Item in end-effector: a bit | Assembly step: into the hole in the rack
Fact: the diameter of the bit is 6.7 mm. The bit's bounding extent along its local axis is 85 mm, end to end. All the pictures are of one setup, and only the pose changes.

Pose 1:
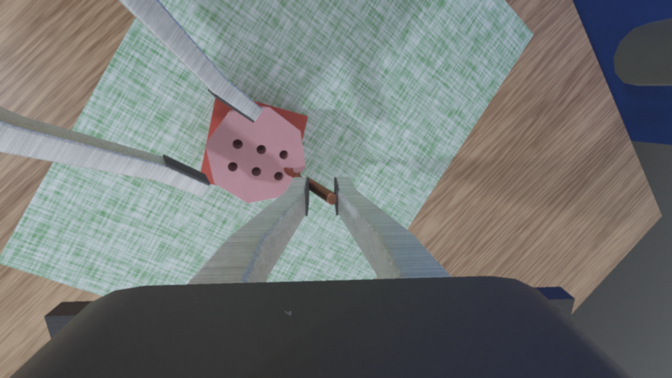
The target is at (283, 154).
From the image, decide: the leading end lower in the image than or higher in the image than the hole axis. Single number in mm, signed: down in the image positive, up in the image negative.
11.4
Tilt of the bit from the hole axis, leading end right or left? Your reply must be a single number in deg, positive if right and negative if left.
-8

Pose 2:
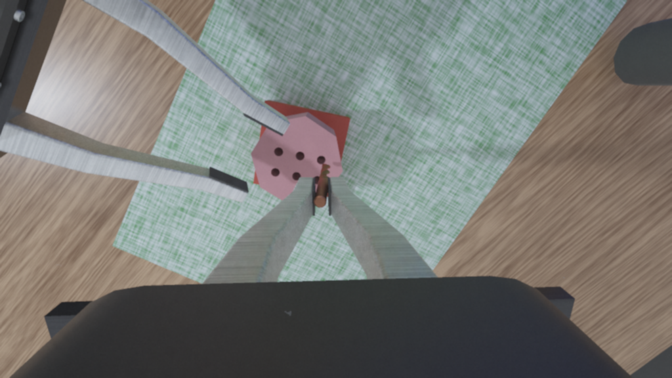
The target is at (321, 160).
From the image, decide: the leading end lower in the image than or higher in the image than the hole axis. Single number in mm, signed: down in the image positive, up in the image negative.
3.4
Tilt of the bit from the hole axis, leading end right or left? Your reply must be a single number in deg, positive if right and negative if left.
3

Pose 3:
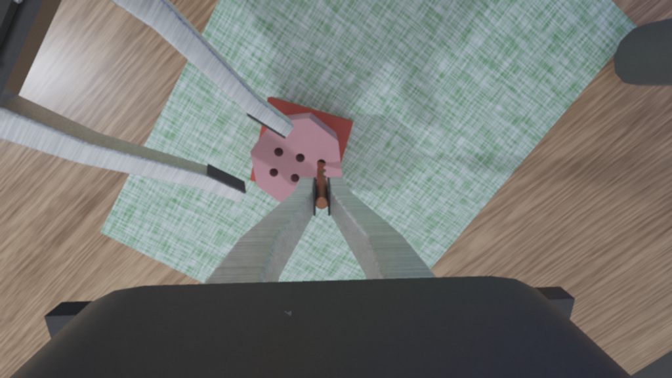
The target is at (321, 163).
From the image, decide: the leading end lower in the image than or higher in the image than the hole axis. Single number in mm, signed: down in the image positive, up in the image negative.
-0.1
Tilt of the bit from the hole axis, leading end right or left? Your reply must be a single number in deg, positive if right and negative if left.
0

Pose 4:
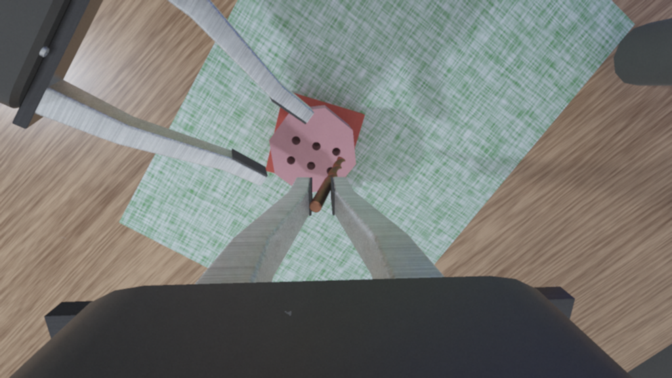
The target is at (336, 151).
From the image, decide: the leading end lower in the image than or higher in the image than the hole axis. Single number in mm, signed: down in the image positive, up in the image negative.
2.2
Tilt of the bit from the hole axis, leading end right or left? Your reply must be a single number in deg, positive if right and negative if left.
13

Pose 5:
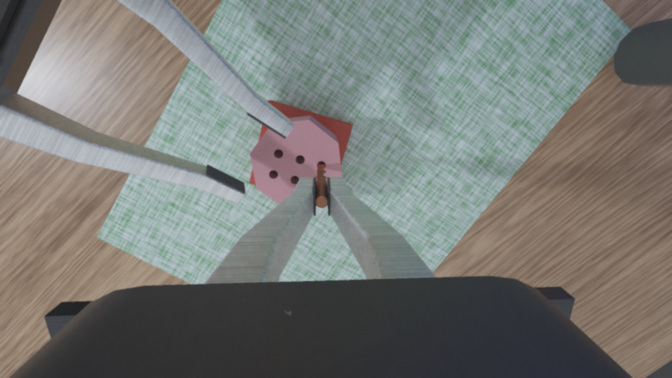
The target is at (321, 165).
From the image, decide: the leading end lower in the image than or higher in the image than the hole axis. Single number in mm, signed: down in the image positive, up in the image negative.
0.1
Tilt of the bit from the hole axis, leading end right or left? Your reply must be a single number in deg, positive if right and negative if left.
0

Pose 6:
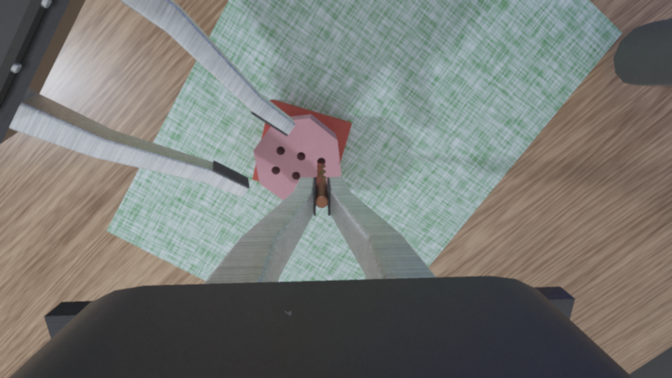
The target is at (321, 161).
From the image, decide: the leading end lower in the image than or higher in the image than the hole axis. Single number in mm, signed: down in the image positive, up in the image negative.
0.0
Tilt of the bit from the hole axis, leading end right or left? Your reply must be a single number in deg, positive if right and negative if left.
0

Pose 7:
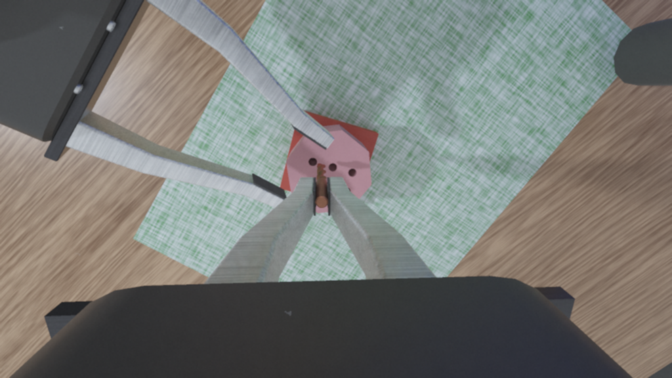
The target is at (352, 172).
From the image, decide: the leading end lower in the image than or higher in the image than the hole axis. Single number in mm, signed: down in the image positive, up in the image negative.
-9.3
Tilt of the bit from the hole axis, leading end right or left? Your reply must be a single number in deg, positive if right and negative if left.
0

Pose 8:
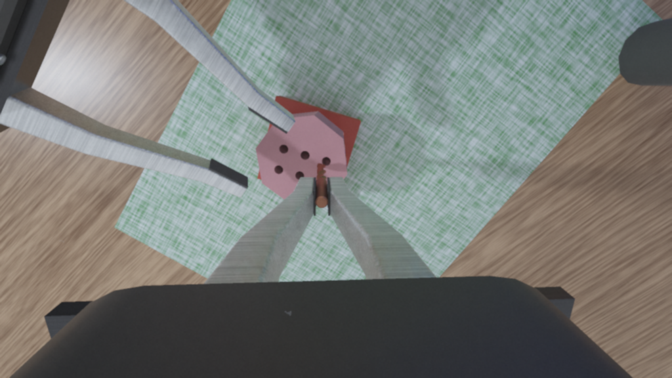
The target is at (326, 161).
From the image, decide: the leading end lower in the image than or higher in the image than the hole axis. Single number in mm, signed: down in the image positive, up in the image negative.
3.3
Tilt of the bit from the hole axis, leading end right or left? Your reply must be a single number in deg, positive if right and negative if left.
-4
